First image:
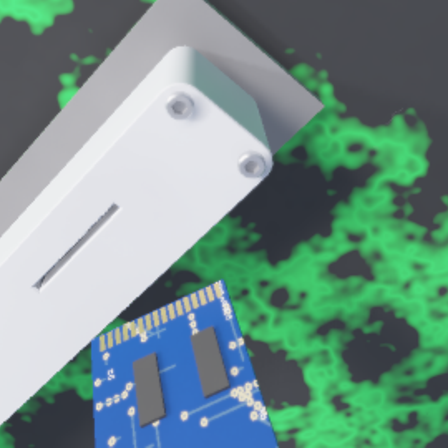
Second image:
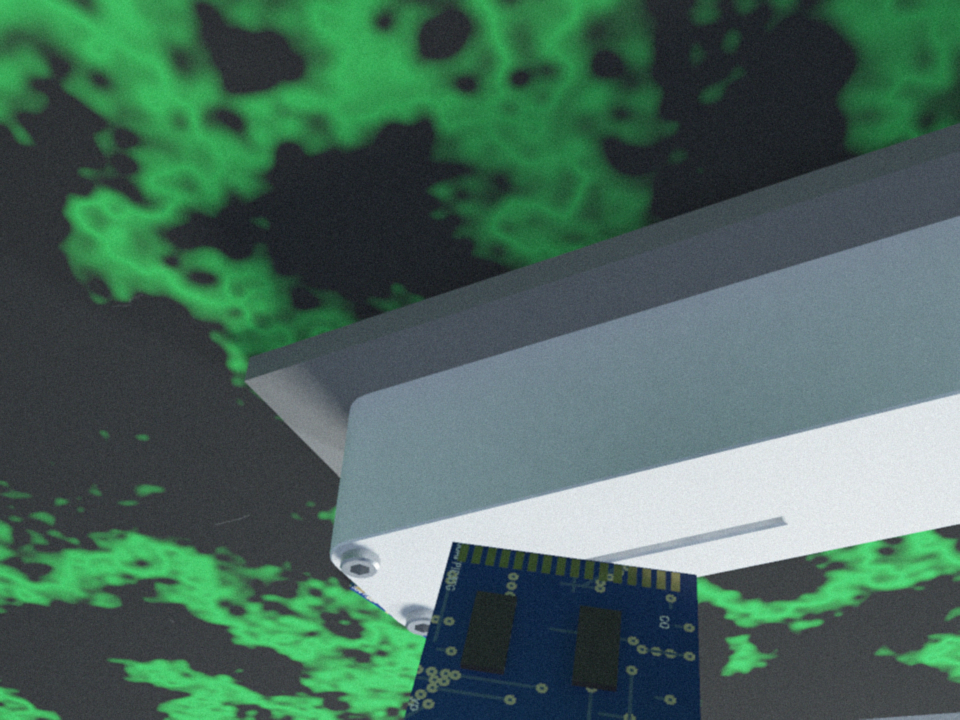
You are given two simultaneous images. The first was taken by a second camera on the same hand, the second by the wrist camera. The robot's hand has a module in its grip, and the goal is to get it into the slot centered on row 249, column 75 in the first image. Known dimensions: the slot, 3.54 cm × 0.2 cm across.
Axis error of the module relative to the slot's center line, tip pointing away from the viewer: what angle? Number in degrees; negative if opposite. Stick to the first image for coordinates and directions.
-8
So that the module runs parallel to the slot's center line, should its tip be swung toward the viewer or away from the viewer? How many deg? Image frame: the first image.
Away, 8°
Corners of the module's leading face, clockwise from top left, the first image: (90, 339), (222, 278), (225, 282), (93, 342)
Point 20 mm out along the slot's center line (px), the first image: (53, 310)
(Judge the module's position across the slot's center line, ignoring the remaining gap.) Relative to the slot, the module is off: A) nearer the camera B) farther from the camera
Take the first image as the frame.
B
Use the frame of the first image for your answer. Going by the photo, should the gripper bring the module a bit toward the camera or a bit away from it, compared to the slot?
A bit toward the camera, 2 mm.
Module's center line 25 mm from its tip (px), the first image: (179, 429)
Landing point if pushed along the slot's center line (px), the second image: (569, 489)
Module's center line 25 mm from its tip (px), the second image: (554, 704)
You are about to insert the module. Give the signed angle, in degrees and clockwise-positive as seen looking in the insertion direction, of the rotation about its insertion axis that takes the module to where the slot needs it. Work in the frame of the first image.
-25°
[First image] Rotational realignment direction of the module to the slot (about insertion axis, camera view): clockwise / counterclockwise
counterclockwise
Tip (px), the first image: (157, 310)
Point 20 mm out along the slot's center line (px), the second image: (688, 661)
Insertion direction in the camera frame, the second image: [0.02, -0.75, 0.67]
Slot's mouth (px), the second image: (674, 544)
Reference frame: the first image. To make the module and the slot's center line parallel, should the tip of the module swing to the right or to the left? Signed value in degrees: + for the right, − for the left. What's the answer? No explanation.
16
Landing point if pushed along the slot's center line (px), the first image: (161, 273)
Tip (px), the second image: (572, 560)
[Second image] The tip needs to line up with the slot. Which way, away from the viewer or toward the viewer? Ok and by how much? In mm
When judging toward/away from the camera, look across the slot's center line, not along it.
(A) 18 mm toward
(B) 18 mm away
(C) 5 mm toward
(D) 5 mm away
B
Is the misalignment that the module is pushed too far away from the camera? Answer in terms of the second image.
No
